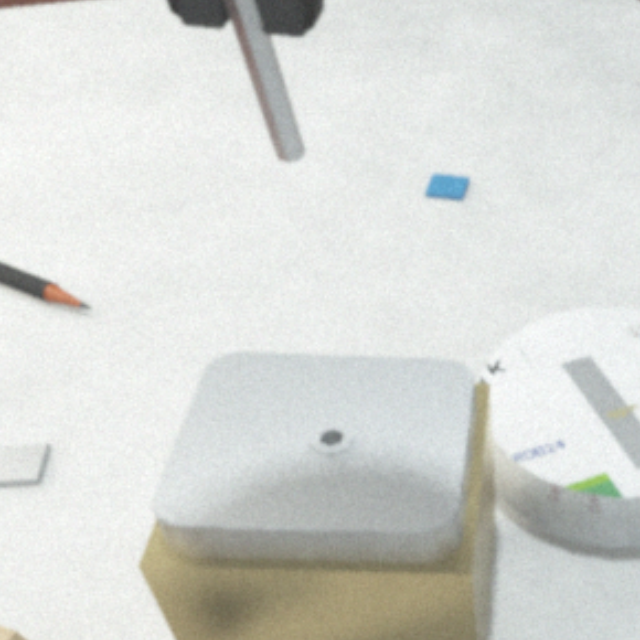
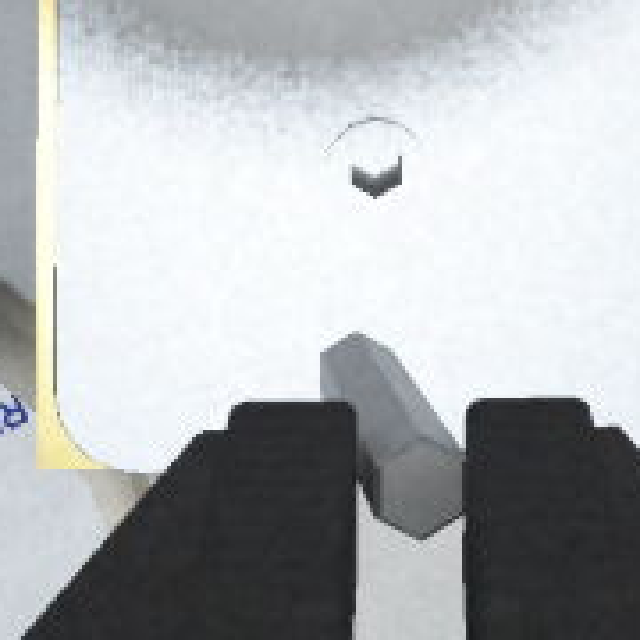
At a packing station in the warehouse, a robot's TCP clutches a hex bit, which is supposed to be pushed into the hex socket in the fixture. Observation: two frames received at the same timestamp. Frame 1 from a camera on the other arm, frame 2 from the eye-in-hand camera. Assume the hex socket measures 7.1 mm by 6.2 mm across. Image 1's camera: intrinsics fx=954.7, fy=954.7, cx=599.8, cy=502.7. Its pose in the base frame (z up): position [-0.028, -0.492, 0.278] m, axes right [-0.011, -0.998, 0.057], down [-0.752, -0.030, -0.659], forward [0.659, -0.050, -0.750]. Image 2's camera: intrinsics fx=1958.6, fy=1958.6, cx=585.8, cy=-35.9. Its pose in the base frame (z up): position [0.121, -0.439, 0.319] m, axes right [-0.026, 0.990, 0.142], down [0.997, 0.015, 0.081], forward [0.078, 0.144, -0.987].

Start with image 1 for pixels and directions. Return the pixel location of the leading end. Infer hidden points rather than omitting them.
(292, 156)
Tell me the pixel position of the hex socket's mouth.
(331, 437)
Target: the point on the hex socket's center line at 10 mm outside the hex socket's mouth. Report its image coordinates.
(326, 411)
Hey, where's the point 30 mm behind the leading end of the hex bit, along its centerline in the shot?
(247, 17)
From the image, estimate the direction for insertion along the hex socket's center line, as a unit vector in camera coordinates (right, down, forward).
[-0.06, 0.66, 0.75]
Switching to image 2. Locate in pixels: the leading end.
(355, 370)
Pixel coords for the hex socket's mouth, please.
(375, 170)
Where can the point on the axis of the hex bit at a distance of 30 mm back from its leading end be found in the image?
(405, 459)
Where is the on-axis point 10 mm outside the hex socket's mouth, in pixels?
(378, 186)
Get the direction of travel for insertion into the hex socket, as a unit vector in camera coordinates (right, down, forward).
[-0.14, -0.08, 0.99]
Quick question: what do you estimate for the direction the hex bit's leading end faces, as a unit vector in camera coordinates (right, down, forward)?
[-0.22, 0.02, 0.98]
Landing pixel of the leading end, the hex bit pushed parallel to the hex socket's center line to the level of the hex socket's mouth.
(337, 168)
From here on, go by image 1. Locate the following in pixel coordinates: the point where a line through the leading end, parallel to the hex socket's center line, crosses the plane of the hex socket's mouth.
(348, 438)
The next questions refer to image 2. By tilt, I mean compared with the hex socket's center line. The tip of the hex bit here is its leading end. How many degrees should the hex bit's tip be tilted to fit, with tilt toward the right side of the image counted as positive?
5°
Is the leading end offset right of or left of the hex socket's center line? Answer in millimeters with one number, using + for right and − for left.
-5
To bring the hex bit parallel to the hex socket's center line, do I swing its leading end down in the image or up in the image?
Up
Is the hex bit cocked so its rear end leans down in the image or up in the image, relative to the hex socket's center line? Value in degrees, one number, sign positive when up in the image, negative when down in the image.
5
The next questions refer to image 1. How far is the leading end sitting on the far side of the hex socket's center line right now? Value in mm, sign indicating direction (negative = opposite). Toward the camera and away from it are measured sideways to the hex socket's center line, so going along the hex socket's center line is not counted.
-2
